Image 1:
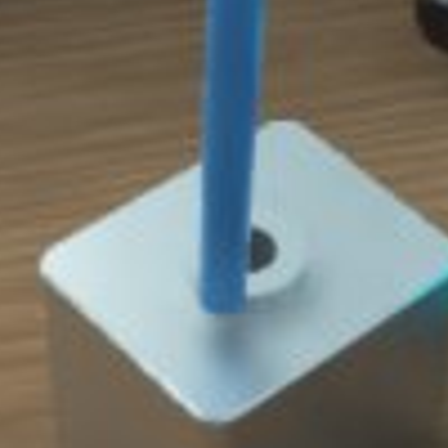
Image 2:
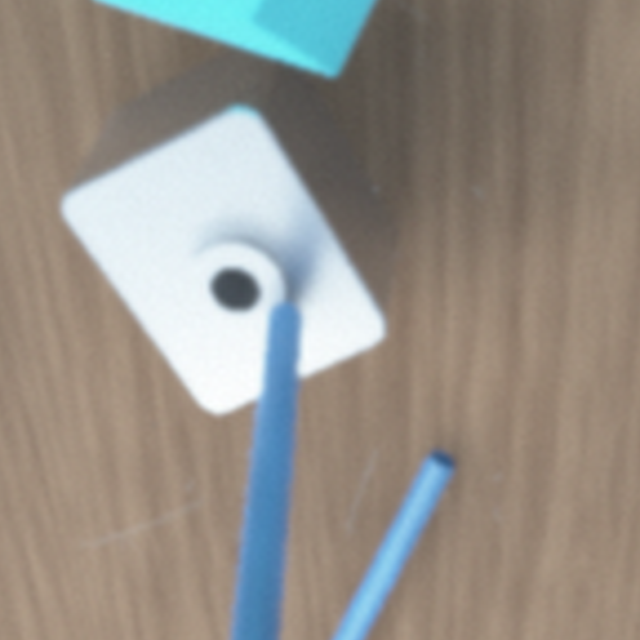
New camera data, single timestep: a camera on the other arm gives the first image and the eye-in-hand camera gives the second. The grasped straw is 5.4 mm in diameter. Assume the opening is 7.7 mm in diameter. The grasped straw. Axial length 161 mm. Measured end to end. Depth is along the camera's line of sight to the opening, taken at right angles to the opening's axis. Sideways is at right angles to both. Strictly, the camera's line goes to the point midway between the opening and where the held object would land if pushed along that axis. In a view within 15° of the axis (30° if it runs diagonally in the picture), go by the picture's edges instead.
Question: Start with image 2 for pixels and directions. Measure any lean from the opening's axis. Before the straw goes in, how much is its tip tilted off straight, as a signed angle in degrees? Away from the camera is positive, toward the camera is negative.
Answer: +2°
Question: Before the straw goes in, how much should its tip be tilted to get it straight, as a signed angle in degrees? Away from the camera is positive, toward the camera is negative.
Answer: -2°
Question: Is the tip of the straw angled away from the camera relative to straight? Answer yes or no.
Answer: yes
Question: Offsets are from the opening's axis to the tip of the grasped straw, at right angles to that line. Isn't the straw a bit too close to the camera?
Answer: No
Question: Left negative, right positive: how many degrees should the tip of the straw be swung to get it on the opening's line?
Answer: 4°
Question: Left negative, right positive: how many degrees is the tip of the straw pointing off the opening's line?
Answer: -4°
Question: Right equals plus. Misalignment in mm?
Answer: 8 mm
